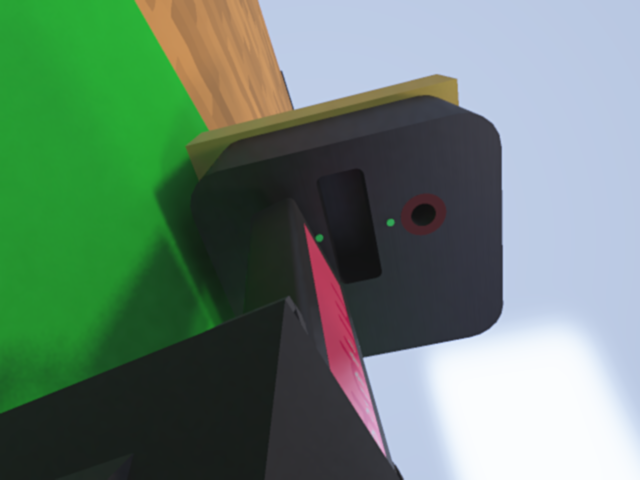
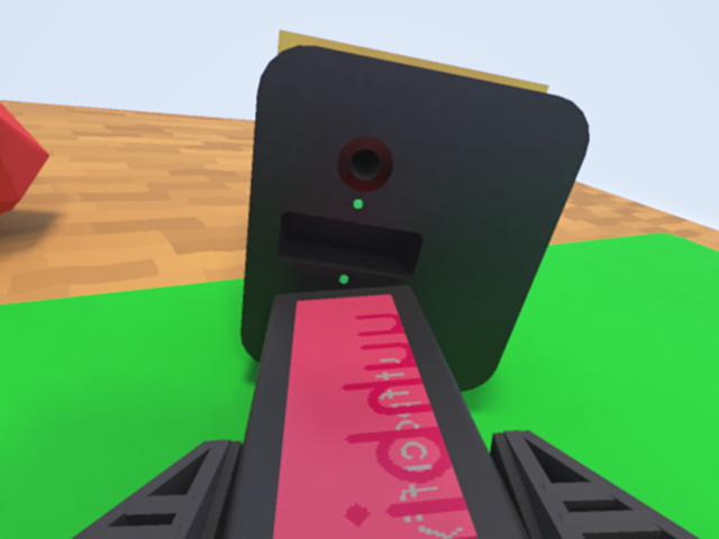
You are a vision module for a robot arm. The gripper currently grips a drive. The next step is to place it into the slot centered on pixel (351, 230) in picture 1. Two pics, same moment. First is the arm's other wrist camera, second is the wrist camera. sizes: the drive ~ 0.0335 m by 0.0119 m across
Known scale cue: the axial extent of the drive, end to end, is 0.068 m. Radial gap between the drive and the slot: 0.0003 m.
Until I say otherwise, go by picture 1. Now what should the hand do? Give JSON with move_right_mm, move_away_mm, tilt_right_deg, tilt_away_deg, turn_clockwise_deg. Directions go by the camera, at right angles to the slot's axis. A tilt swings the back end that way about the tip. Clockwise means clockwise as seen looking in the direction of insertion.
{"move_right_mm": 14.4, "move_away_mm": -3.3, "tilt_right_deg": -5, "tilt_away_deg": -3, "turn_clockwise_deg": 12}
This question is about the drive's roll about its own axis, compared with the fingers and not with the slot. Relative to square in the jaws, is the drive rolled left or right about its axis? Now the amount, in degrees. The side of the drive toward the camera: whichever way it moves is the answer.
0°
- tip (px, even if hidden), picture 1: (300, 255)
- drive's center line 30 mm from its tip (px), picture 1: (311, 335)
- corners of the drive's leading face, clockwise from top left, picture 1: (251, 216), (290, 197), (342, 289), (308, 304)
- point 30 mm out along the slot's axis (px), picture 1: (365, 294)
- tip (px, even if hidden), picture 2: (344, 310)
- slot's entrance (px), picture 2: (350, 246)
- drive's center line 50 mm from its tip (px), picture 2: (365, 483)
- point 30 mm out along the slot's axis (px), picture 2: (349, 314)
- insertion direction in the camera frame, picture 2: [-0.01, -0.45, 0.89]
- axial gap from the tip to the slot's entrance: 0.006 m
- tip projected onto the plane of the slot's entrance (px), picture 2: (344, 298)
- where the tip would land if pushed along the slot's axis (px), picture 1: (300, 245)
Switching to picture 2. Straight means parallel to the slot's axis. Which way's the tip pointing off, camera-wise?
Away from the camera.
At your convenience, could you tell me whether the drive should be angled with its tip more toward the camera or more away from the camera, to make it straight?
Toward
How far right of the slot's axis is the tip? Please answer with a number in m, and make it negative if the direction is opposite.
-0.001
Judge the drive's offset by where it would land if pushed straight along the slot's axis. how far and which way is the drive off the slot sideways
1 mm left
